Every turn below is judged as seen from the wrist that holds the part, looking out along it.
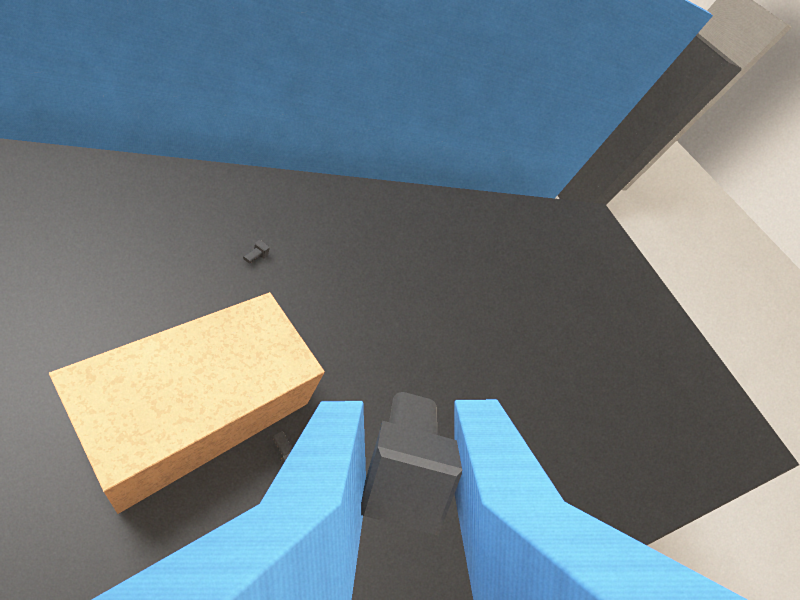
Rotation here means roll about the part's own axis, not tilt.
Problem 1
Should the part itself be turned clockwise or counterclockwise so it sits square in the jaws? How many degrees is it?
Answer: 16° counterclockwise
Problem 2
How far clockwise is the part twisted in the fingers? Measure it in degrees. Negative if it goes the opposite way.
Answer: 16
